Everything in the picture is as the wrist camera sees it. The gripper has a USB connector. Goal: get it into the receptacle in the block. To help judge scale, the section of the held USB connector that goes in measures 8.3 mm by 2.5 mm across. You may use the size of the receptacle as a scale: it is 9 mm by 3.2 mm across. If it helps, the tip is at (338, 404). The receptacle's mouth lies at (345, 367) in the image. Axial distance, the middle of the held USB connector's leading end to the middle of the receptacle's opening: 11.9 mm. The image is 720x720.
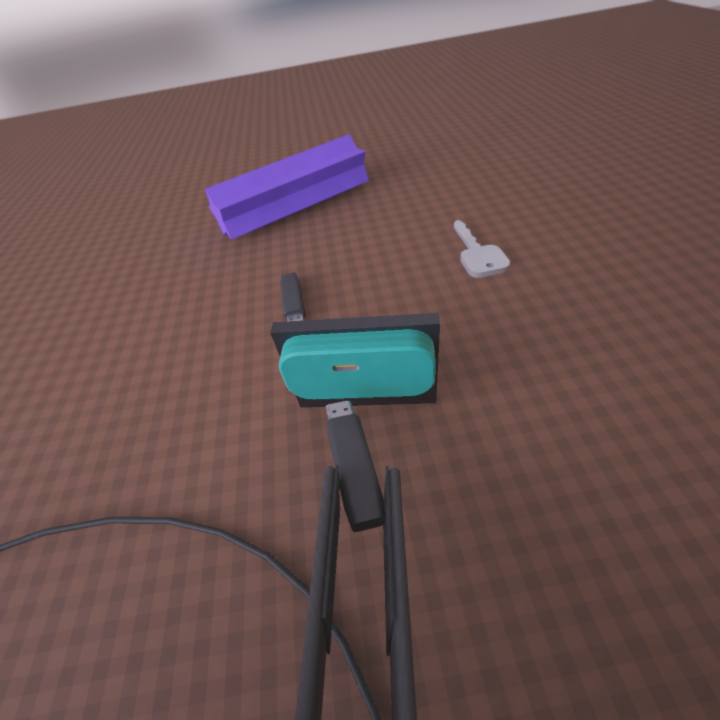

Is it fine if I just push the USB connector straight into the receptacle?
Not yet. Swing the USB connector's back end 16° left and 4° to the far side, pivoting on its tip. Twist it 7° counterclockwise, as seen from its back end. Shift the USB connector 1 mm right and 4 mm to the near side. Then push it straight in.
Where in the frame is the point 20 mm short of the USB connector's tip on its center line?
(352, 459)
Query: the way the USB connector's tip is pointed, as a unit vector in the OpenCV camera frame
[-0.24, -0.70, 0.67]
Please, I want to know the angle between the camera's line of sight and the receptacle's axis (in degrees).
50
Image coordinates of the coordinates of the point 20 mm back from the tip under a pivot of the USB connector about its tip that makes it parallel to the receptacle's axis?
(332, 462)
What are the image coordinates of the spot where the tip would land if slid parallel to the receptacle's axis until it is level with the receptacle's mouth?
(340, 375)
